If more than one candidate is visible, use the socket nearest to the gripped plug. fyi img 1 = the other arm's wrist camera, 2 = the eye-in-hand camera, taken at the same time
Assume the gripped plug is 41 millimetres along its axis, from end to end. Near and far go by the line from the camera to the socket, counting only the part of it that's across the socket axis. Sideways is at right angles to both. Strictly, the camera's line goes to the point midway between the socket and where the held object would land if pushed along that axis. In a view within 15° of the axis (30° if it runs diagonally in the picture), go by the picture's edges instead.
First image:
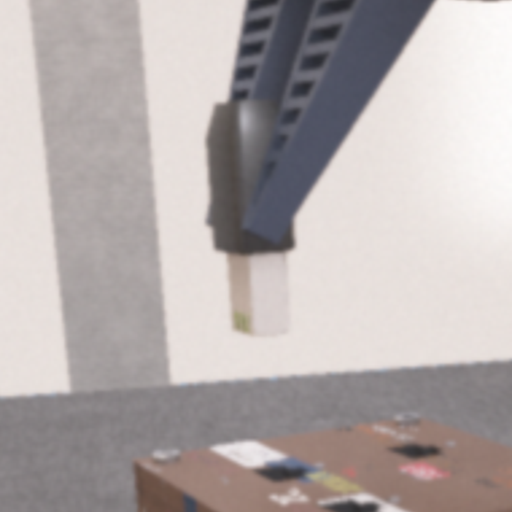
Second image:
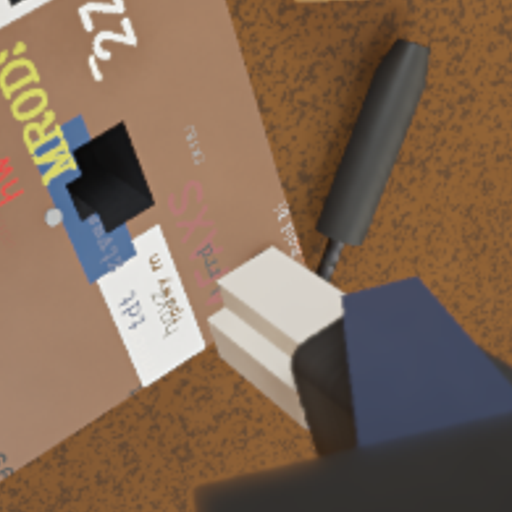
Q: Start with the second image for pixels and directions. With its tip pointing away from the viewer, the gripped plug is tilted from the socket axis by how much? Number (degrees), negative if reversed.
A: 0

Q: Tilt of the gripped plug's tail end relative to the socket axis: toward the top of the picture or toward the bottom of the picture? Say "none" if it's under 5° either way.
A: none

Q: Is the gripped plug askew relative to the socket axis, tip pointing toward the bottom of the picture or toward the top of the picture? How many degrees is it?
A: 0°

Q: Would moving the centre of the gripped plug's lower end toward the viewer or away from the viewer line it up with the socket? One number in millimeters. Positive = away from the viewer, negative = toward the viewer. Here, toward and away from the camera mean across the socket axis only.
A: -5

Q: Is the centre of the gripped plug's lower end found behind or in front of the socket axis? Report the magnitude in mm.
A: Behind, 5 mm

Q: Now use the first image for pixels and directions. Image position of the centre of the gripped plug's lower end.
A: (259, 332)

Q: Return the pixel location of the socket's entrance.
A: (279, 473)

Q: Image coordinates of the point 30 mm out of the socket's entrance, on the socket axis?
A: (269, 315)

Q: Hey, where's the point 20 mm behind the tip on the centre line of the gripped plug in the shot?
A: (252, 223)

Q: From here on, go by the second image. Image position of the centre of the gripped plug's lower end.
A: (257, 308)

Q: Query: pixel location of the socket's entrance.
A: (114, 178)

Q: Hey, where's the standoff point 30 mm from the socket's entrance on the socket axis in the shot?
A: (264, 286)

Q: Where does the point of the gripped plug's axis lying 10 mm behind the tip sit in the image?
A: (319, 354)

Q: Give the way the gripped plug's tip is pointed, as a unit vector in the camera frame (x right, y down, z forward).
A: [-0.44, -0.40, 0.81]

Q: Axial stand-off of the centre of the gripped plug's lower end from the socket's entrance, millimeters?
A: 26 mm

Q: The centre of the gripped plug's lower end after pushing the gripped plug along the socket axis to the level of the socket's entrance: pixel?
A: (129, 211)

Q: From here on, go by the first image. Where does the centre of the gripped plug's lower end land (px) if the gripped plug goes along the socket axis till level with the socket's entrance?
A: (267, 468)

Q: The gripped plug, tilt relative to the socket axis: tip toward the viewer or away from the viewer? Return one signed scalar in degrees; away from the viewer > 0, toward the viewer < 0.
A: 0

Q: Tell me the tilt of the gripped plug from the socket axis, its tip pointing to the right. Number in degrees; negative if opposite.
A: 0
